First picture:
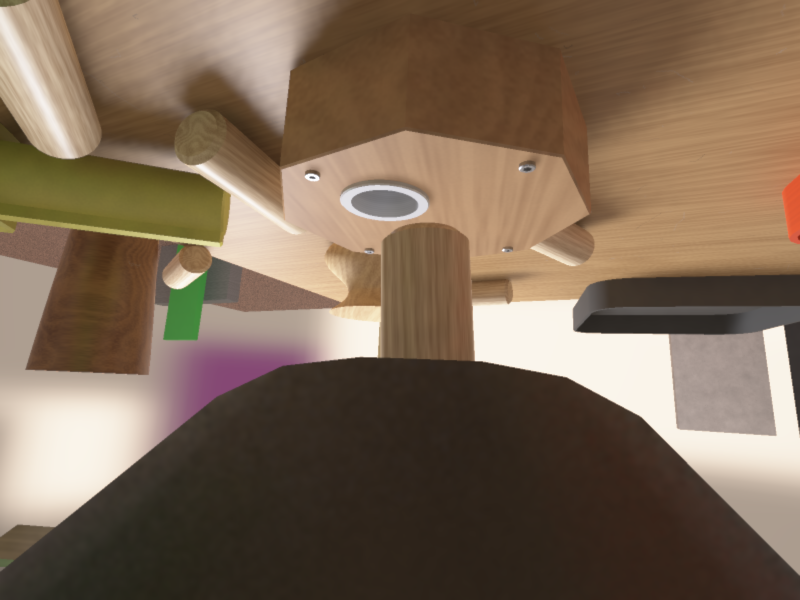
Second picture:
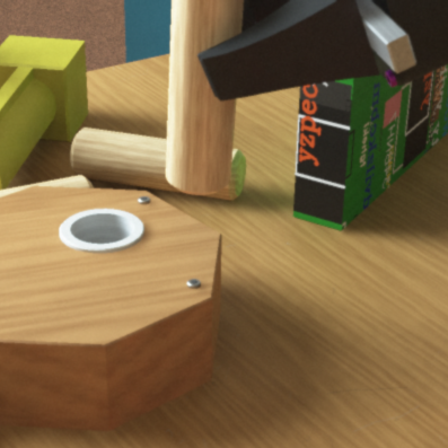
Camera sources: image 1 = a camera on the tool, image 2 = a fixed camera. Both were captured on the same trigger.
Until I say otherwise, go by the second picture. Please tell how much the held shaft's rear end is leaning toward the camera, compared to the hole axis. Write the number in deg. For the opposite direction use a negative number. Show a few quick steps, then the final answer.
If it were straight, the held shaft would be seen about 63° from end-on
It's seen about 61° from end-on
Its rear end leans 63 - 61 = 2° toward the camera, so its tip points away from the camera
So: 2

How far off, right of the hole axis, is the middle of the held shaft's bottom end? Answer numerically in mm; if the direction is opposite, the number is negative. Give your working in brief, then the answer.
Tip at (198, 182), hole at (102, 228)
Gap along the axis ≈ 19.9 mm
Pushed straight in, it lands at (197, 239)
Its miss has a component of 95.5 px right
Scale that way ≈ 3.17 px/mm
Offset = 95.5 / 3.17 = 30.1 mm
So: 30.1

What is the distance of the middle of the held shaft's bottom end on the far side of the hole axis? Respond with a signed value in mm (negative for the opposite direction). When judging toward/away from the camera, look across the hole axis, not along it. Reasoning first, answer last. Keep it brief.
The second picture: tip at (198, 182), hole at (102, 228)
The first picture: tip at (424, 236), hole at (384, 204)
Let g be the gap along the axis, d the offset away from the second picture's camera, and s the offset to the right in the second picture
s ≈ 30.1 mm
In the second picture it looks 12.9 mm out along the axis: 0.88 g + 0.48 d - 0.02 s = 12.9
In the first picture it looks 9.4 mm across the axis (right is positive): -1.0 d + 0.04 s = 9.4
Solving: g = 19.8 mm, d = -8.2 mm
So: -8.2
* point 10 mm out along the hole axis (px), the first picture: (383, 236)
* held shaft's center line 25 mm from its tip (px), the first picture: (427, 347)
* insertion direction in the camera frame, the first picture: [0.04, -0.98, 0.21]
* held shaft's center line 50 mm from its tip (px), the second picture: (206, 25)
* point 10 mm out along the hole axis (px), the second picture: (100, 200)
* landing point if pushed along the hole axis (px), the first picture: (427, 156)

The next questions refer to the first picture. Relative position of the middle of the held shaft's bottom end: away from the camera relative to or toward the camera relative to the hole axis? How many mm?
toward, 29.4 mm

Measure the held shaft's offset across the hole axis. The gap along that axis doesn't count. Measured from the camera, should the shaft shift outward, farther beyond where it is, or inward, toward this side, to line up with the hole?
Outward

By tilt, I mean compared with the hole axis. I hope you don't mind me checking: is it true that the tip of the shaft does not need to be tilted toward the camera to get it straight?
No
